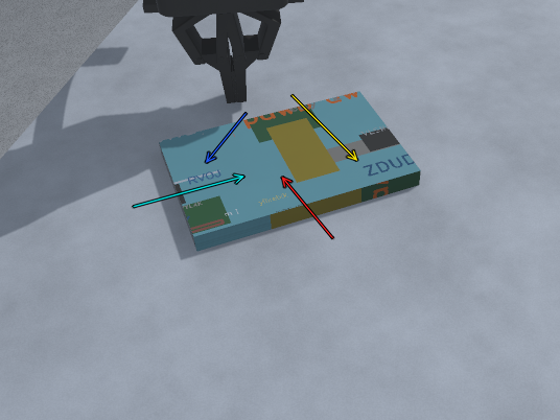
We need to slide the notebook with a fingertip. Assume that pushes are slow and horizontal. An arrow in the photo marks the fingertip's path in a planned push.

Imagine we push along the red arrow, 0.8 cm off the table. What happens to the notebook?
It slides, and turns clockwise by about 15° (seen from above).
